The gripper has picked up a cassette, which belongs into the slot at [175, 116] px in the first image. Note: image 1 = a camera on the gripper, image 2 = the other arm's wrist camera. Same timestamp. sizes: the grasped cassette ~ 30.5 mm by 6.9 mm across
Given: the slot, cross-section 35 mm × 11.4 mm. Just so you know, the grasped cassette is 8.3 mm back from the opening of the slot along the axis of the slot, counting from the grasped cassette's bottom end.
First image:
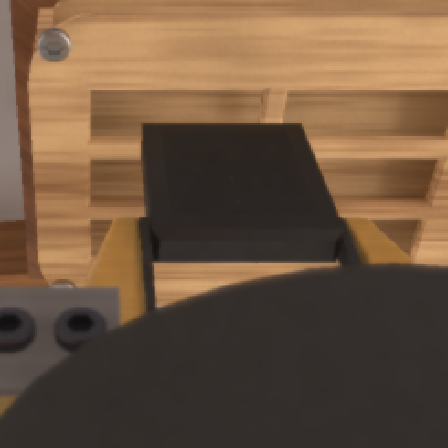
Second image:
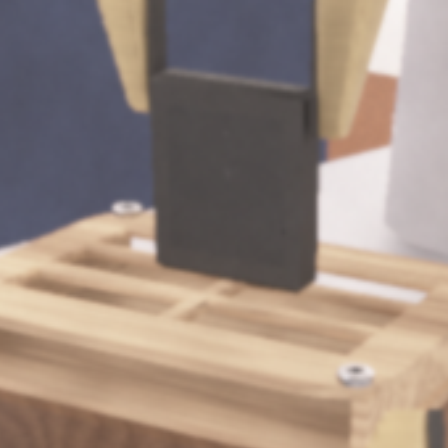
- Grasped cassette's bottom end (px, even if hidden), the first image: x=218, y=135
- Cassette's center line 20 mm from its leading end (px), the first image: x=232, y=193
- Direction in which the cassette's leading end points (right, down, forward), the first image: [0.00, -0.61, 0.79]
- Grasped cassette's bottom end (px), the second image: x=235, y=277
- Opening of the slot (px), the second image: x=273, y=326
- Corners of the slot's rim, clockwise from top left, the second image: x=176, y=318, x=207, y=300, x=371, y=333, x=344, y=353
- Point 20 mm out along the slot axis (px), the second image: x=274, y=222
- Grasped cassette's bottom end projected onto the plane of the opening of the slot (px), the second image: x=235, y=319
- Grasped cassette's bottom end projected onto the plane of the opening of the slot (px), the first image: x=214, y=114
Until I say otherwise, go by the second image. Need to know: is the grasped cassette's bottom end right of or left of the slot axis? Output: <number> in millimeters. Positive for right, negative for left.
-7.0
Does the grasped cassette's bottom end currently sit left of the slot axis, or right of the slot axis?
Left
